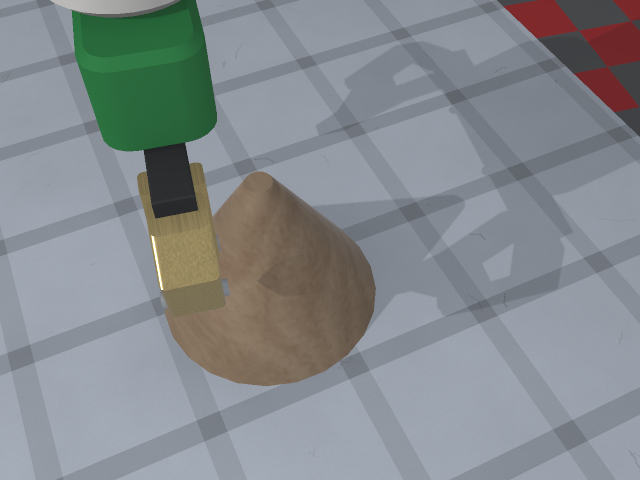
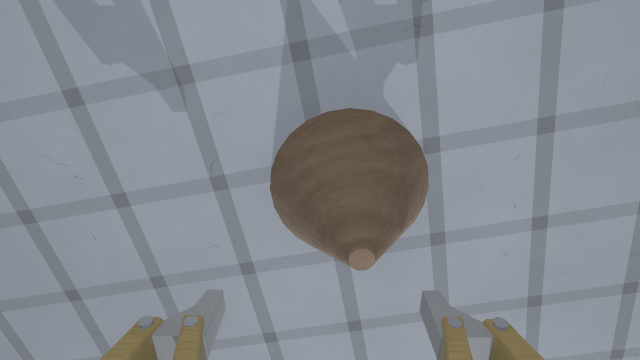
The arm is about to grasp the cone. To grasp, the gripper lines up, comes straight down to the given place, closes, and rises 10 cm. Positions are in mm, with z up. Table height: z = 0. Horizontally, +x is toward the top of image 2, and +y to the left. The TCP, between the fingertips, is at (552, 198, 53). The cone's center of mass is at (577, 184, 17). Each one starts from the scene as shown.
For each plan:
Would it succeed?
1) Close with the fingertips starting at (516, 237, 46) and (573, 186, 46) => No.
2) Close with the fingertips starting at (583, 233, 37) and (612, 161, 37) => No.
